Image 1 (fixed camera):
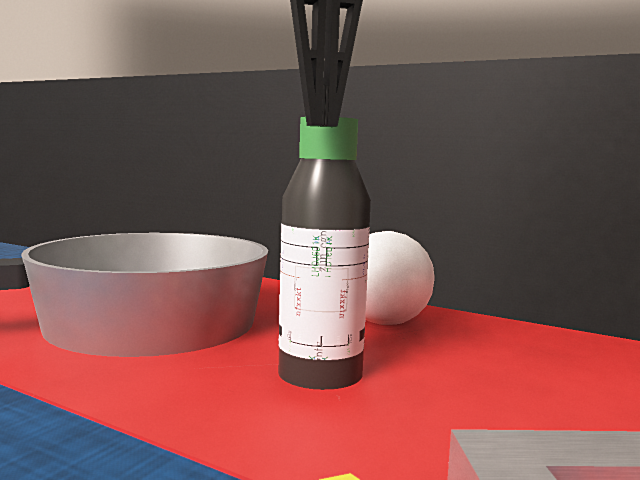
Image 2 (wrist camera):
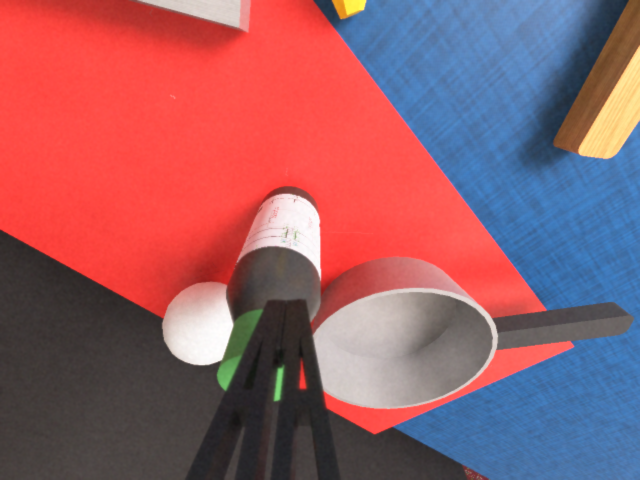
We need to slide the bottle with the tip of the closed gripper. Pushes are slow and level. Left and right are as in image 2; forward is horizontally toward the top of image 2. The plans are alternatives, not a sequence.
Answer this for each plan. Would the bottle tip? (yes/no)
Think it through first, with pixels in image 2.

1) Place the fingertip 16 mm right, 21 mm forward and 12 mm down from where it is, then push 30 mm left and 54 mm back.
Center of mass: (281, 258)
Path: (340, 231) to (260, 346)
The push is 111 mm up, and the edge of the base is 22 mm past the center of mass.
Tipping takes table friction over about 0.2, and most tables have more.
Answer: yes

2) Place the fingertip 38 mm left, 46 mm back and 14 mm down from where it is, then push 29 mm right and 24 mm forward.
Center of mass: (281, 258)
Path: (208, 362) to (269, 322)
The push is 110 mm up, and the edge of the base is 22 mm past the center of mass.
Tipping takes table friction over about 0.2, and most tables have more.
Answer: yes
